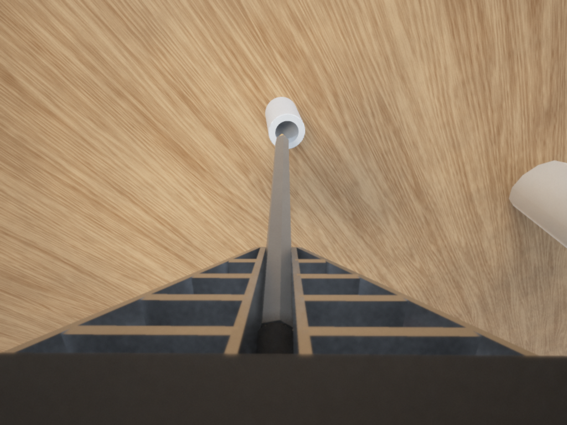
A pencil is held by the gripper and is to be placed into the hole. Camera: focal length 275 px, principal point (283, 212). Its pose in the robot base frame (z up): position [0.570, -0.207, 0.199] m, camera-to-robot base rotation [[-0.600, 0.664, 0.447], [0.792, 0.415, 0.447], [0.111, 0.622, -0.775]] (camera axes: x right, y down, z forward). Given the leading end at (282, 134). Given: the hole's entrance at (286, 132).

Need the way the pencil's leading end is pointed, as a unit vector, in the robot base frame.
[-0.01, 0.14, -0.99]

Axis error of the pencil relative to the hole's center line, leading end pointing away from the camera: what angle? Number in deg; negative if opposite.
6

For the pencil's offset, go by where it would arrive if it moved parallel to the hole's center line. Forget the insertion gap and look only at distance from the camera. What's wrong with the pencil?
Too close to the camera.

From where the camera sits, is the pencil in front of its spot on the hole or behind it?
in front

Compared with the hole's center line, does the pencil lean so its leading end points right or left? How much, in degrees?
Right, 5 degrees

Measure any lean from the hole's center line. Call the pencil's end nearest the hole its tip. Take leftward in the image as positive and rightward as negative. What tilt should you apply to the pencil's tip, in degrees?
5°

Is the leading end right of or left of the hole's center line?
Left

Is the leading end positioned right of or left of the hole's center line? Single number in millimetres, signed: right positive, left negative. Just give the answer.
-3.1

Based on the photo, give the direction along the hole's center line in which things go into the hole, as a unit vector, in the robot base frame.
[0.00, 0.00, -1.00]

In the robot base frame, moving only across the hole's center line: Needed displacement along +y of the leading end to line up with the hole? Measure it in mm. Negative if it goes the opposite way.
4.2

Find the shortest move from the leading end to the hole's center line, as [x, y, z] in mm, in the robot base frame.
[-0.7, 4.2, 0.0]

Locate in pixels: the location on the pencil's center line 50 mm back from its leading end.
(281, 170)

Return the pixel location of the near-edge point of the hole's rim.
(283, 121)

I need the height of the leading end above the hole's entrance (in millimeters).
7.0 mm

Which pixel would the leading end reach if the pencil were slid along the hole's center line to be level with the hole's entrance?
(280, 129)

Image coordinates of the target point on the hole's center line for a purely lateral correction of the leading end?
(288, 137)
